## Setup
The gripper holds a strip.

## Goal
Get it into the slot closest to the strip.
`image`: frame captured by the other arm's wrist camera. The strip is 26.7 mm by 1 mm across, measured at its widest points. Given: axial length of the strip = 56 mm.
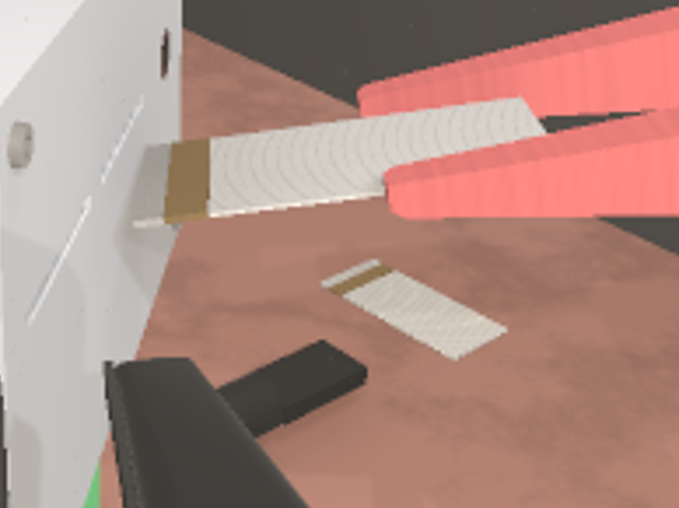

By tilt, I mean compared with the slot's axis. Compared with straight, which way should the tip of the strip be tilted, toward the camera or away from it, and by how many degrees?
Away from the camera, 3°
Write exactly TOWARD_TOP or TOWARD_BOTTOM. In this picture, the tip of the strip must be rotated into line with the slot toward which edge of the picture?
TOWARD_TOP
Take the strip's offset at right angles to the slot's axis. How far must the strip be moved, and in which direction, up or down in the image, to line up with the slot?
6.5 mm up
